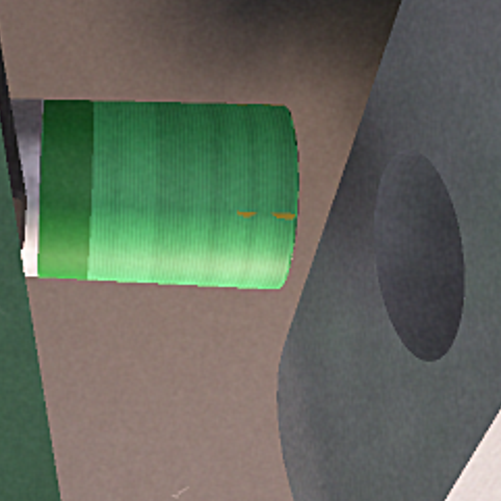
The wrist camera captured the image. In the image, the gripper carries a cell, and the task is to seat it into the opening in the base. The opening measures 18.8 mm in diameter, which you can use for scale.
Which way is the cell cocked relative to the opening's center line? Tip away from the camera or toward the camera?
Toward

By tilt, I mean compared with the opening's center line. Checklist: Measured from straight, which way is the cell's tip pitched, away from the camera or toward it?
The tip is pitched 7.6° toward the camera.

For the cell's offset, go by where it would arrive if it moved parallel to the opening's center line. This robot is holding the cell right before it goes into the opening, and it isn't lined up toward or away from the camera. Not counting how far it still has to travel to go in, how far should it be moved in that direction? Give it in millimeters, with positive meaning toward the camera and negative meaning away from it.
+12 mm

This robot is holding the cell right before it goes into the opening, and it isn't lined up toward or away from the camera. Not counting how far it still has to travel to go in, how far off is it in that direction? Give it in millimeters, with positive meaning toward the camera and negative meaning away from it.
-12 mm

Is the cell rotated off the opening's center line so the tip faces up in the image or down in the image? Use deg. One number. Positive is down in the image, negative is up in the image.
6.5

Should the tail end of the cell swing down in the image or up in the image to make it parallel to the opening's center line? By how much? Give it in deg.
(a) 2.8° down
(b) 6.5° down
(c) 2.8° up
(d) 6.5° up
b

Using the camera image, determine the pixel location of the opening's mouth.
(415, 255)

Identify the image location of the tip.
(283, 197)

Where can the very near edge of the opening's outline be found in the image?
(463, 255)

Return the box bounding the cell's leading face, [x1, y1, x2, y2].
[268, 105, 300, 289]

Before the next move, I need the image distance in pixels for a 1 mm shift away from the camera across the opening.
4.7

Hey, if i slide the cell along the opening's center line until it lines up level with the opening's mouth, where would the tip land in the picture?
(359, 192)

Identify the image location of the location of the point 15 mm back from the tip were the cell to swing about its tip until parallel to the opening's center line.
(129, 207)
